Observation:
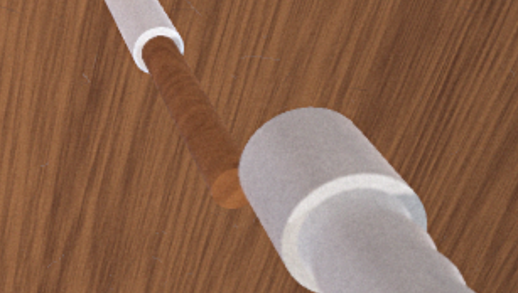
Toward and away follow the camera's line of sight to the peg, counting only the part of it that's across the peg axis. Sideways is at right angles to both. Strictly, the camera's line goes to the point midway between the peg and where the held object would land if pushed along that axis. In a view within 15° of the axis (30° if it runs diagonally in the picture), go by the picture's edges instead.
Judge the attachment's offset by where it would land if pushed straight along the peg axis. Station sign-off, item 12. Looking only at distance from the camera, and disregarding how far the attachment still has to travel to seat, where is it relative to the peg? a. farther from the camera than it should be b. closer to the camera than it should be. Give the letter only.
b
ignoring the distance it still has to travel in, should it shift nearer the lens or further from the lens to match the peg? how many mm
further from the lens, 3.6 mm
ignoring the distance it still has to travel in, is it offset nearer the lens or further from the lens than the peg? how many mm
nearer the lens, 3.6 mm
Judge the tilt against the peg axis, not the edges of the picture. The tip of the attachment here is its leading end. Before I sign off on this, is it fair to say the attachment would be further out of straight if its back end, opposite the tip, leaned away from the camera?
No
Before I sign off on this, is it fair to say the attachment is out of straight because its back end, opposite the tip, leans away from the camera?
No
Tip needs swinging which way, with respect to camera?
Toward the camera.
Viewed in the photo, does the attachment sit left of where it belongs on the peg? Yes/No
No
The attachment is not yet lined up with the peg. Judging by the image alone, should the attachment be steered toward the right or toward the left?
Toward the left
